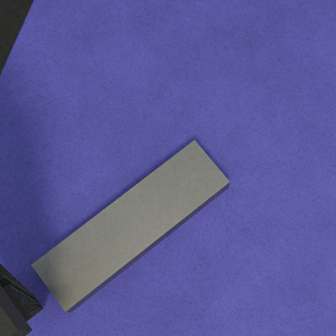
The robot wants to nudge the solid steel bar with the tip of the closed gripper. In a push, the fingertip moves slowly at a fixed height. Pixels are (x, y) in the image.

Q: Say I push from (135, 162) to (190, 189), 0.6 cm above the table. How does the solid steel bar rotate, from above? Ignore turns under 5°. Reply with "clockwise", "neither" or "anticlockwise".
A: clockwise
